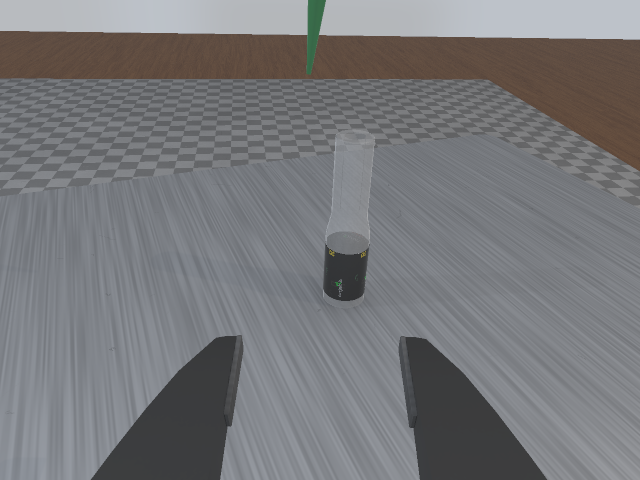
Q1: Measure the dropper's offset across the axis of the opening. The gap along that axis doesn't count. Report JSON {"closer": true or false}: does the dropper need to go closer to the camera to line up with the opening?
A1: {"closer": false}
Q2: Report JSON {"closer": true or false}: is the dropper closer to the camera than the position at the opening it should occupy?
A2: {"closer": true}
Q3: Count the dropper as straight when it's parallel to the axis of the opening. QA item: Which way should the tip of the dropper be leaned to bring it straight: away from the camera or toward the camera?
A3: The tip should be leaned 7° toward the camera.
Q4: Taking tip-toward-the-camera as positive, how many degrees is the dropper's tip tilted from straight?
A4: -7 degrees
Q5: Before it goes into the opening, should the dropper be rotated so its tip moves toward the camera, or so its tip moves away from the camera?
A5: It should be rotated so its tip moves toward the camera.
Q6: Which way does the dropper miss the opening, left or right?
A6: left
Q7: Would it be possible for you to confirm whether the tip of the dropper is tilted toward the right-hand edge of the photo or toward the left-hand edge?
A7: It is tilted toward the left-hand edge.
